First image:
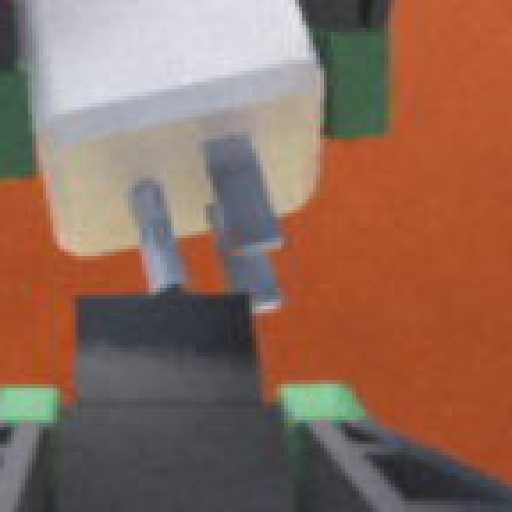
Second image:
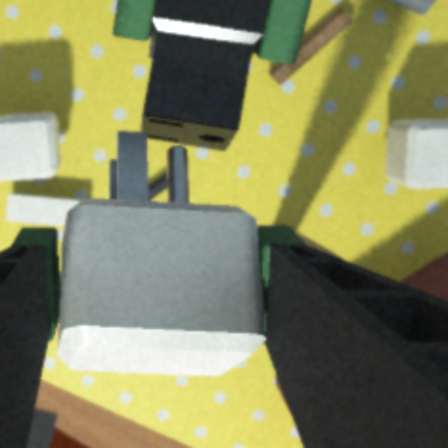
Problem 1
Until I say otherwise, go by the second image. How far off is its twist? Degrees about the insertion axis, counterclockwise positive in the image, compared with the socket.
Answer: -7
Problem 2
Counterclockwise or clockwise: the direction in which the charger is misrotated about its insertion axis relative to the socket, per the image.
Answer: clockwise
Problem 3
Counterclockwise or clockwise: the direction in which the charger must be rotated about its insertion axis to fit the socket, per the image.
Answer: counterclockwise
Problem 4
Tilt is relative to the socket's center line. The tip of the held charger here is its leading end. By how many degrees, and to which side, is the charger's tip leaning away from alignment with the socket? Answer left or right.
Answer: 10 degrees, left
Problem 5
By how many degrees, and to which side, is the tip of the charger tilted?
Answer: 10° to the left
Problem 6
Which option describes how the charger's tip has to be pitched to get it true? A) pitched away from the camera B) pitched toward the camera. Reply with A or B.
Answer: B
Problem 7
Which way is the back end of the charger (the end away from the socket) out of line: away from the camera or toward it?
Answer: Toward it
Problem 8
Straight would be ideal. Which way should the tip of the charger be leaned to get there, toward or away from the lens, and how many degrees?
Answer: Toward the lens, 14°
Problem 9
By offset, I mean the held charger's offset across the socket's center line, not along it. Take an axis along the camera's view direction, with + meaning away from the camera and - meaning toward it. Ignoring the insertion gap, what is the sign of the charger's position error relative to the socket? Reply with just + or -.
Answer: -
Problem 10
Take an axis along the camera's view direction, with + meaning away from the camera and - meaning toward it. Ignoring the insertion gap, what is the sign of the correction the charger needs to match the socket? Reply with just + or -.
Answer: +
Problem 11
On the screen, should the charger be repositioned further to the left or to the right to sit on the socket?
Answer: It should be repositioned further to the right.
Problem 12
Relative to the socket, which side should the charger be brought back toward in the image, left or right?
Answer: Right
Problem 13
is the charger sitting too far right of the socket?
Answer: no
